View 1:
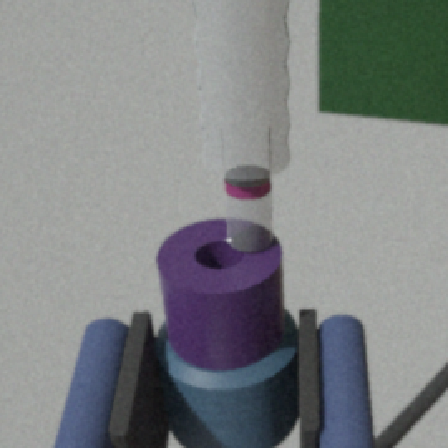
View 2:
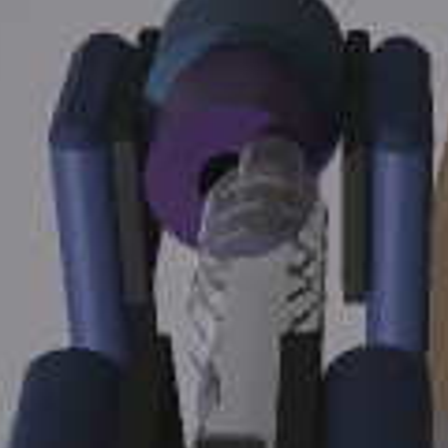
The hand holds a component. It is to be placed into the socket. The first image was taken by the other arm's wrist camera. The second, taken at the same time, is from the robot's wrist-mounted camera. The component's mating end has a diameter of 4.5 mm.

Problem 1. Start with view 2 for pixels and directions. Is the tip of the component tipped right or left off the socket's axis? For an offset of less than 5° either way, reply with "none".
none
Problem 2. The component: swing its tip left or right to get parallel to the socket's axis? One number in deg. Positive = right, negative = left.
0
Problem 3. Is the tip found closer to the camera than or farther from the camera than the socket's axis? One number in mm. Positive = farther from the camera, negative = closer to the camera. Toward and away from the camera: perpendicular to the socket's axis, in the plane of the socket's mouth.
-2
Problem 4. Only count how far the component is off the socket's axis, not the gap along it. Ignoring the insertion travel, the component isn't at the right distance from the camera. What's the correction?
Move it farther from the camera.
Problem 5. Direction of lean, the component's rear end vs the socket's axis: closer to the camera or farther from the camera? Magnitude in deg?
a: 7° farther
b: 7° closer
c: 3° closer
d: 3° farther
c
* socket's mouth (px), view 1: (219, 253)
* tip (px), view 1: (250, 240)
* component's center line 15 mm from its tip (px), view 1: (244, 101)
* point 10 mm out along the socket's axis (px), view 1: (211, 166)
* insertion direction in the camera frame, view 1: [-0.02, 0.79, 0.61]
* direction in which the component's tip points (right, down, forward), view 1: [-0.04, 0.82, 0.57]
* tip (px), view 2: (272, 162)
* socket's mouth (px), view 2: (231, 183)
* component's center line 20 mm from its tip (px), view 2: (258, 292)
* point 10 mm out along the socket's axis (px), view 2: (220, 251)
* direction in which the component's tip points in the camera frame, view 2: [-0.05, -0.45, 0.89]
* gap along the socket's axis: 0 mm
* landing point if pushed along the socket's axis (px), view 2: (272, 160)
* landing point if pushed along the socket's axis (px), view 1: (250, 242)
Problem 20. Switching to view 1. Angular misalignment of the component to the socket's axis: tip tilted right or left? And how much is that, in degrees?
1° left
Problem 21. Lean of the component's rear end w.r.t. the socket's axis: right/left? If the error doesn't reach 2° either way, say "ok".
ok
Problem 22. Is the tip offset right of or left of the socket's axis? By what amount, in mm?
3 mm right
